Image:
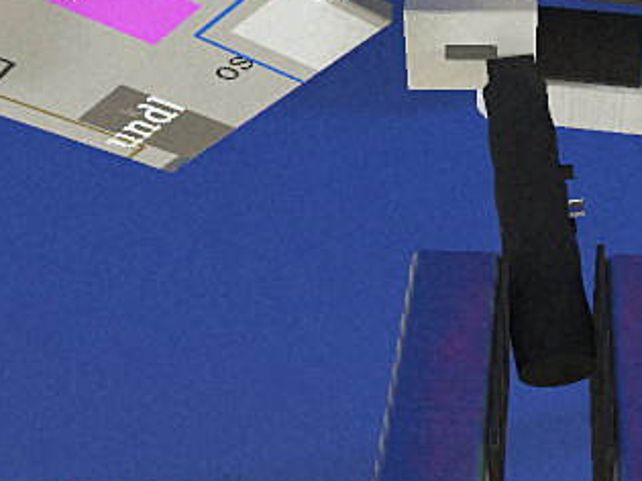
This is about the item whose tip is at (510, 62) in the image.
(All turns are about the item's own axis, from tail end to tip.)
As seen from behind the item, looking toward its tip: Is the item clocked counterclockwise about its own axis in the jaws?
Yes
